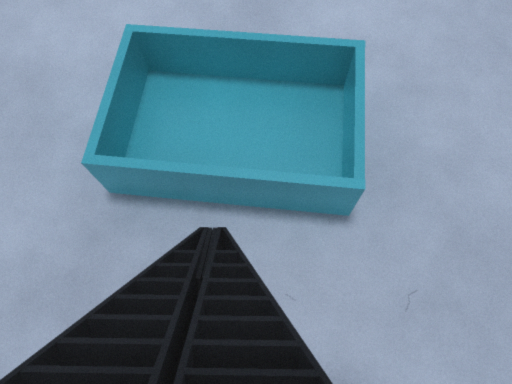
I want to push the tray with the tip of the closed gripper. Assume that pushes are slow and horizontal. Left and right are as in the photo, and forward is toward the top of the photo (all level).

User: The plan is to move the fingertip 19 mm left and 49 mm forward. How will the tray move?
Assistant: It slides, and turns clockwise by about 25° (seen from above).

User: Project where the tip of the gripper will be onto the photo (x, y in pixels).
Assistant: (172, 131)
